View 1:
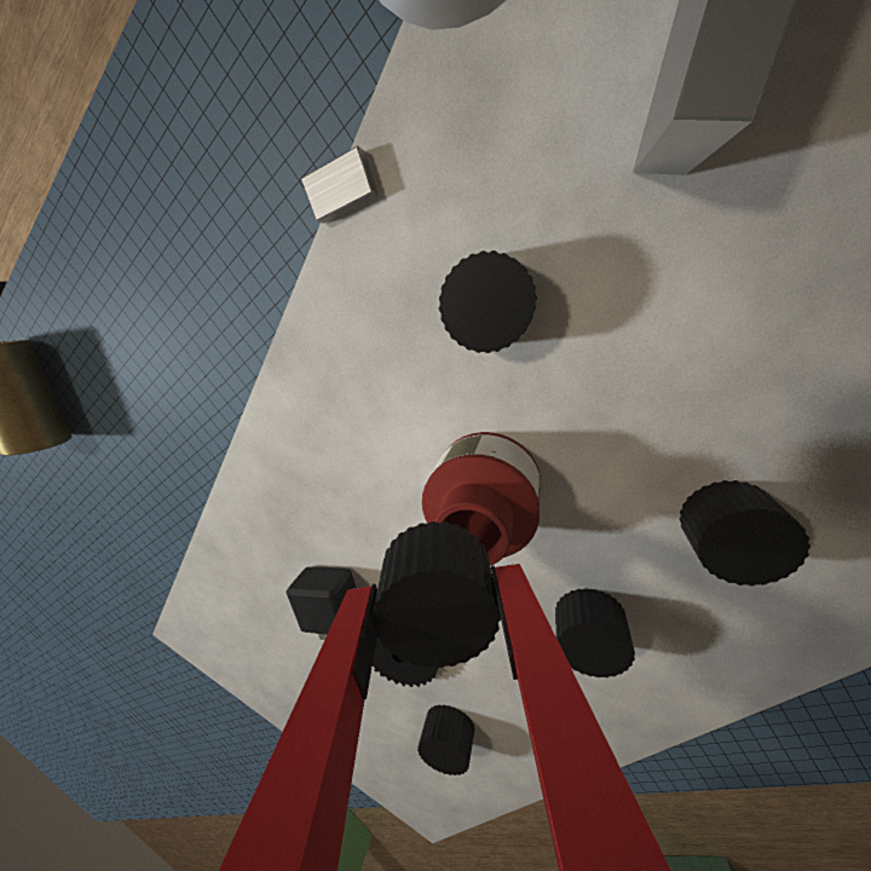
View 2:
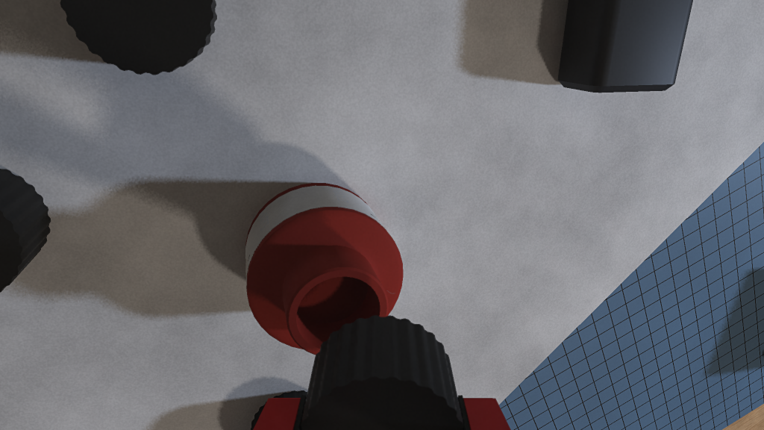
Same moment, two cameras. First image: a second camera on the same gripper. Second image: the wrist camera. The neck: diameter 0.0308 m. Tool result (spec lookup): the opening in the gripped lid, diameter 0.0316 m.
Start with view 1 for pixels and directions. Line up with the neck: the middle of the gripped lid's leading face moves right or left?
right

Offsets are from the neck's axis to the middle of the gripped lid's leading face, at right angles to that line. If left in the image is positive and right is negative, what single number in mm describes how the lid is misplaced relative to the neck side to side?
+8.2 mm

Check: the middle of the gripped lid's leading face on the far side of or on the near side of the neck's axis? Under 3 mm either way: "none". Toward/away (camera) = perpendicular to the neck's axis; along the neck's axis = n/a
none

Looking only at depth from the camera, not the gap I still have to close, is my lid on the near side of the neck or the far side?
It's on the near side.

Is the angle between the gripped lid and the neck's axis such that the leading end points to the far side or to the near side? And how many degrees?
far side, 6°

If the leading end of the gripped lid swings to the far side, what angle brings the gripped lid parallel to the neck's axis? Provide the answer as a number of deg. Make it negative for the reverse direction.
-6
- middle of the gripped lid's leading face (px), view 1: x=436, y=566
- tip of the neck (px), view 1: x=470, y=537
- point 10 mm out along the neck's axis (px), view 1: x=465, y=553
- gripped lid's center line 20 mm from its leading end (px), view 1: x=436, y=613
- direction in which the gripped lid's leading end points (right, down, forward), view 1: [0.00, -0.34, 0.94]
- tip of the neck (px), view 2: x=339, y=314
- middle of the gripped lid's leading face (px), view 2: x=382, y=375
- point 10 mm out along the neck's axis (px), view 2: x=345, y=334
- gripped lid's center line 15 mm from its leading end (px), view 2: x=382, y=418
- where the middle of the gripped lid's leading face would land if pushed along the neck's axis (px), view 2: x=361, y=325
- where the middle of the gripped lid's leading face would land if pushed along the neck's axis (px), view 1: x=451, y=526
